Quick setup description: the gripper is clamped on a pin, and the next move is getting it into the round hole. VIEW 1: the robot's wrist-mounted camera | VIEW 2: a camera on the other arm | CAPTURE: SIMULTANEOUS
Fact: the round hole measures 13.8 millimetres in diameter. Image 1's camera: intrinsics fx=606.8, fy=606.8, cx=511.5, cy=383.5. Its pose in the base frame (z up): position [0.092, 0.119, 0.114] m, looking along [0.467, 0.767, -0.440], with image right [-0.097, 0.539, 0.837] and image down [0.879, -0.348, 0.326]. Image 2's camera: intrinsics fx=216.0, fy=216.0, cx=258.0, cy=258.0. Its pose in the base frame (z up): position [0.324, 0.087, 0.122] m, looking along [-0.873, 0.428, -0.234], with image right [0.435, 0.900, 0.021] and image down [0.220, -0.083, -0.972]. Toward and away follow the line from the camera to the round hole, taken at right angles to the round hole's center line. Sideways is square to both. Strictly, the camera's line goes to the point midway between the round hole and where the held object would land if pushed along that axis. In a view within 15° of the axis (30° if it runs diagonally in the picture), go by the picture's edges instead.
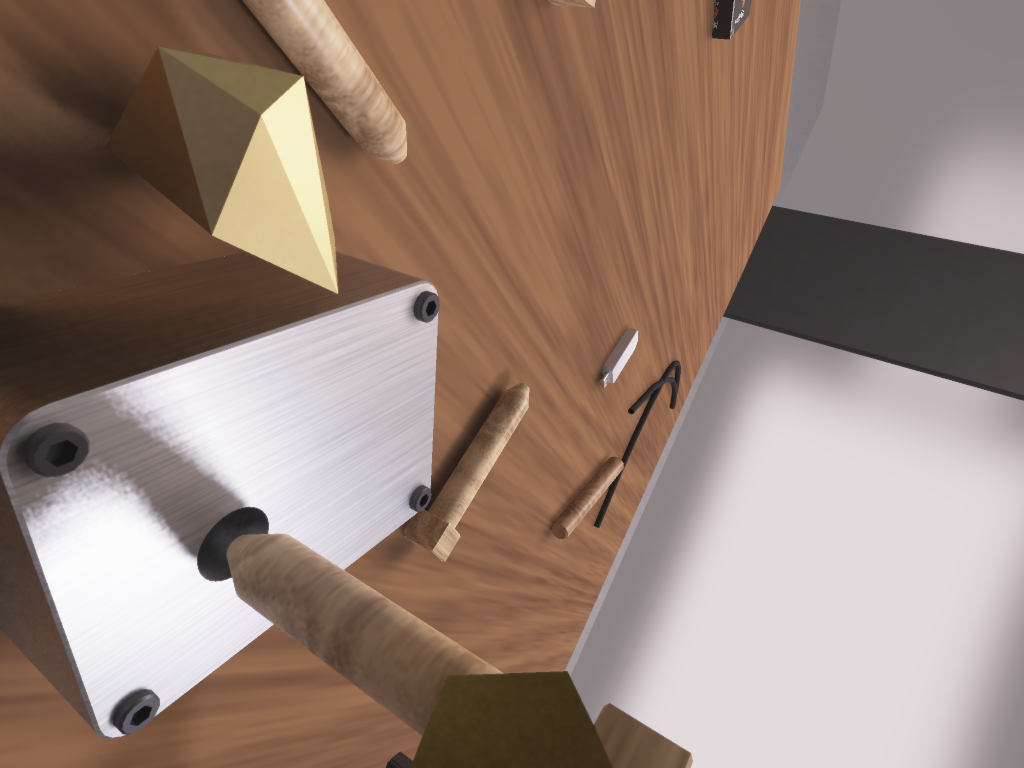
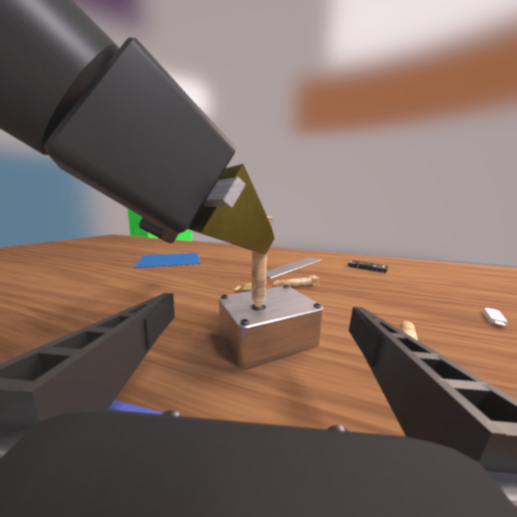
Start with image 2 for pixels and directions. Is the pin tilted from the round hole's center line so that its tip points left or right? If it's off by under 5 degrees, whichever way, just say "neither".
neither

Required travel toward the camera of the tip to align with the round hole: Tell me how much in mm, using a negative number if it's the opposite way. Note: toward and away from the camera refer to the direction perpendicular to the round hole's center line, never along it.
0
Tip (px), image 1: (239, 547)
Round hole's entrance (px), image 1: (234, 544)
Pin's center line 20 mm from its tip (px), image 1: (321, 605)
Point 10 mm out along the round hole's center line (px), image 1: (273, 570)
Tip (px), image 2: (258, 305)
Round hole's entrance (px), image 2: (258, 307)
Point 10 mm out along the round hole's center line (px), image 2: (258, 296)
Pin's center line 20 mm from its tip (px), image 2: (258, 284)
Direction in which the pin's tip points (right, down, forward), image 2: [-0.02, 0.97, 0.23]
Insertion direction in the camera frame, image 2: [-0.02, 0.97, 0.23]
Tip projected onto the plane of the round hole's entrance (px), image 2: (258, 307)
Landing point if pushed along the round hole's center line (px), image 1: (234, 544)
